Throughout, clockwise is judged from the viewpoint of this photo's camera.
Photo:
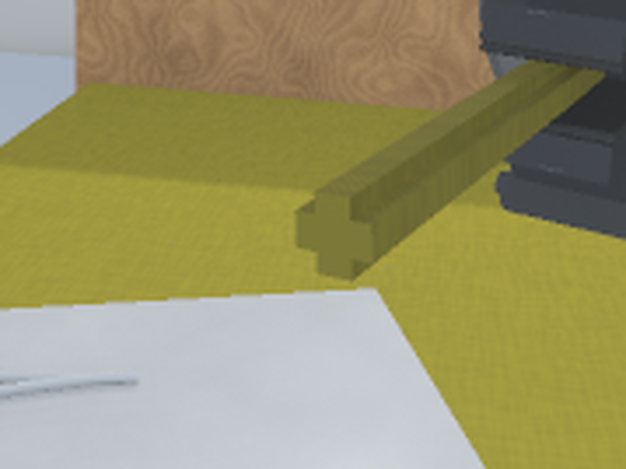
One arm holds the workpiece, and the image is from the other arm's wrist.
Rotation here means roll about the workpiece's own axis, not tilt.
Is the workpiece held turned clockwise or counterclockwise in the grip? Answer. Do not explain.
counterclockwise
